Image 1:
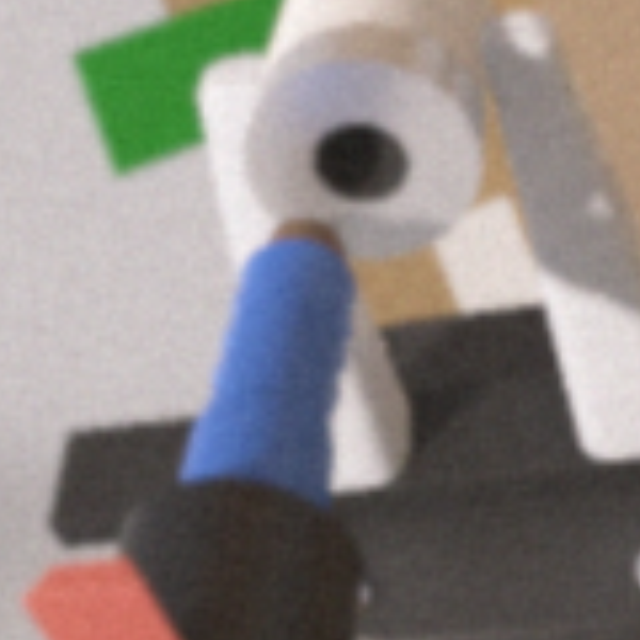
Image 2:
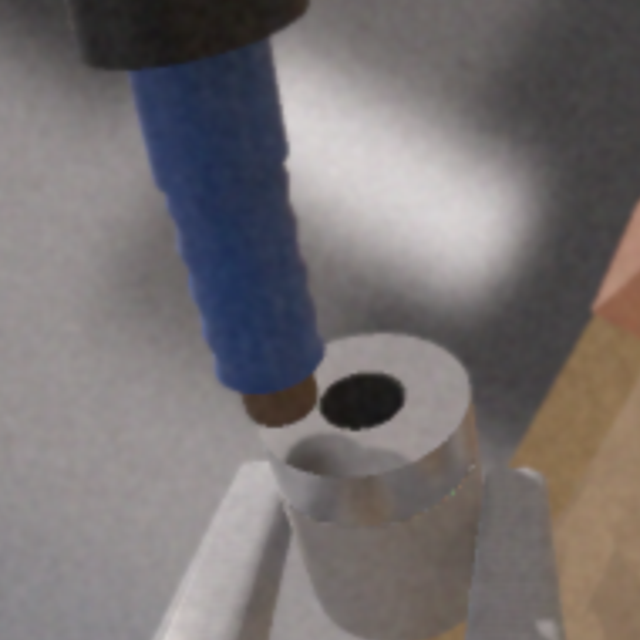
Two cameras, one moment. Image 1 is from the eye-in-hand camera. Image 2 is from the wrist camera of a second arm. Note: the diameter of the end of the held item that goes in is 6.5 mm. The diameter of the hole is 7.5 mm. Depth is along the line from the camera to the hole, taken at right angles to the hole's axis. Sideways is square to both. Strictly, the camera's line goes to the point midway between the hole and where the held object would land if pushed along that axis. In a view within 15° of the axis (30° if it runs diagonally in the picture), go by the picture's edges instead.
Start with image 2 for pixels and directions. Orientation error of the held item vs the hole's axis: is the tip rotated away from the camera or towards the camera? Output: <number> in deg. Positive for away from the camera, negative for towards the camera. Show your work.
If it were straight, the held item would be seen about 52° from end-on
It's seen about 52° from end-on
Its back end leans 52 - 52 = 0°
So: 0
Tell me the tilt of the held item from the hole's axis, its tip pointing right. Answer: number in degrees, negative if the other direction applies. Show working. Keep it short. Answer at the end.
Tip at (282, 403)
30 mm back along its center line: (201, 69)
If it were straight, that would be at (201, 69)
The difference has a component of 0.0 px right
At about 14.21 px/mm, that's 0.0 / 14.21 = 0.0 mm
Its back end leans asin(0.0 / 30) = 0° that way
So: 0
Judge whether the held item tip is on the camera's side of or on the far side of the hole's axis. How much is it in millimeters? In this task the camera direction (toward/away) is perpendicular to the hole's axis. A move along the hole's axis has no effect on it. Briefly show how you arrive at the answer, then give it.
Image 2: tip at (282, 403), hole at (362, 399)
Image 1: tip at (307, 248), hole at (361, 163)
Let g be the gap along the axis, d the offset away from image 2's camera, and s the offset to the right in image 2
s ≈ -6.9 mm
In image 2 it looks 1.2 mm out along the axis: 0.77 g + 0.63 d + 0.03 s = 1.2
In image 1 it looks 7.6 mm out along the axis: 0.58 g - 0.55 d - 0.59 s = 7.6
Solving: g = 3.8 mm, d = -2.4 mm
So: 2.4 mm to the camera's side
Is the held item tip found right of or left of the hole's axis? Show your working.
Tip at (282, 403), hole at (362, 399)
Gap along the axis ≈ 3.7 mm
Pushed straight in, it lands at (292, 435)
Its miss has a component of 77.0 px left
Scale that way ≈ 11.18 px/mm
Offset = 77.0 / 11.18 = 6.9 mm
So: left
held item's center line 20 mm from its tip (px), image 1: (270, 419)
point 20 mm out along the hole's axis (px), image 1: (329, 325)
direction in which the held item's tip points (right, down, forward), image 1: [-0.02, -0.67, 0.74]
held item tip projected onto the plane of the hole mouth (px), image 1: (313, 220)
